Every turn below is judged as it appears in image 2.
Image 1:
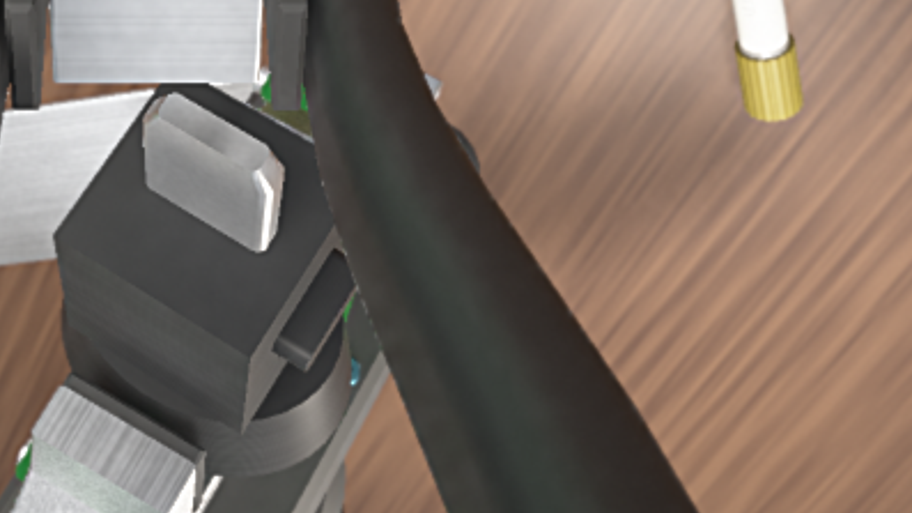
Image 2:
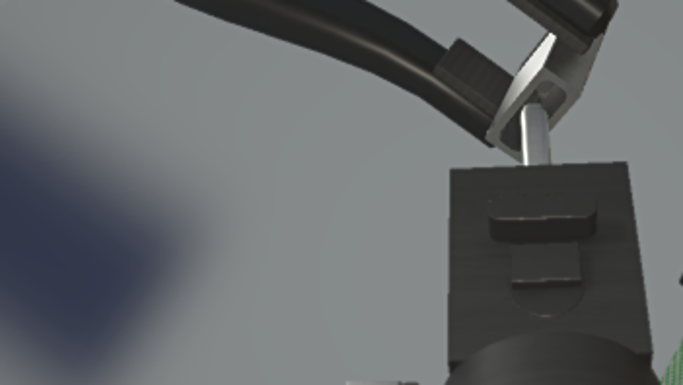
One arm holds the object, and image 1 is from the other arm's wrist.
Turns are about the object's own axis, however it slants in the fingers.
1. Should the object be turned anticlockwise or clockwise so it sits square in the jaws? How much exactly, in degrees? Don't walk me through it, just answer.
Clockwise, 2°
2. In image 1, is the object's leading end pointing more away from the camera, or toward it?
Toward
